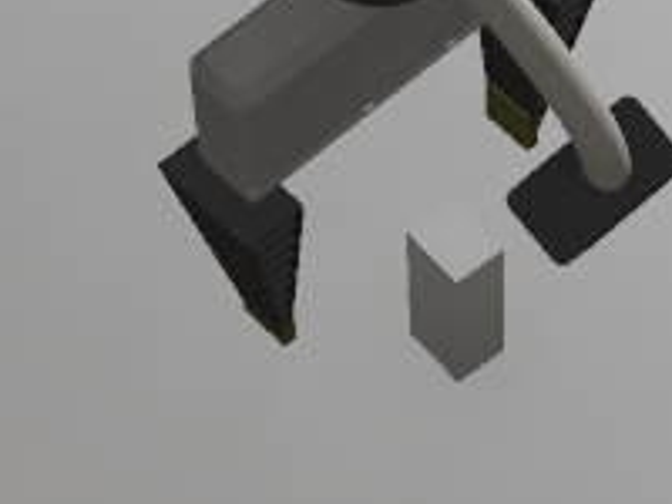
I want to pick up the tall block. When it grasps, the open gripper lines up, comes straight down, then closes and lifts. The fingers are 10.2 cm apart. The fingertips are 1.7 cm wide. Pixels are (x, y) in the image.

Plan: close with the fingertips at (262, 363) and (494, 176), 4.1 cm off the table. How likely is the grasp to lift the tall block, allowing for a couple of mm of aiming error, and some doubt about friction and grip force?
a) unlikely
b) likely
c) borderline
c
